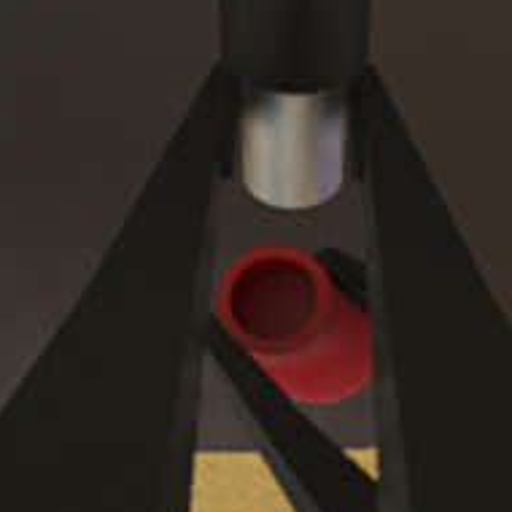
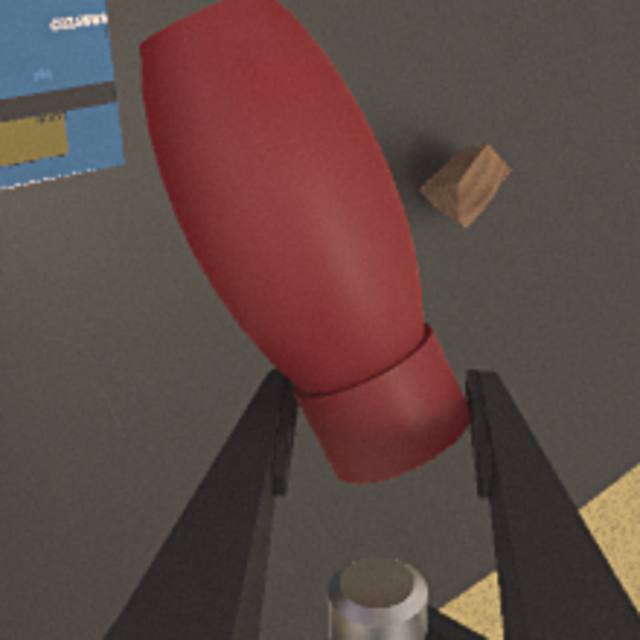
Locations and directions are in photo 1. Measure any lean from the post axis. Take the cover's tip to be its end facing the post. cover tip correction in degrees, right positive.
12
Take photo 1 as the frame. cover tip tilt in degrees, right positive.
-12
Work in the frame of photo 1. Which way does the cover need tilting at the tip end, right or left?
Right
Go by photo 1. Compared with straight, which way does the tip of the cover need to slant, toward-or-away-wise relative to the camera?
Away from the camera
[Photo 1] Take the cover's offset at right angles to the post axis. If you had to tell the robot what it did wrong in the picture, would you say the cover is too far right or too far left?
I'd say it's too far left.
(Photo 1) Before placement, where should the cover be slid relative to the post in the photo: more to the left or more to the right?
It should be slid more to the right.
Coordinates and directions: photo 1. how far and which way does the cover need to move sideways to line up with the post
3.3 mm right
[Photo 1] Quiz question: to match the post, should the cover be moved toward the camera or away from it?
Away from it
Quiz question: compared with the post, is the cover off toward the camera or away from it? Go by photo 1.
Toward it
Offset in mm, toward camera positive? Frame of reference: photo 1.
1.6 mm
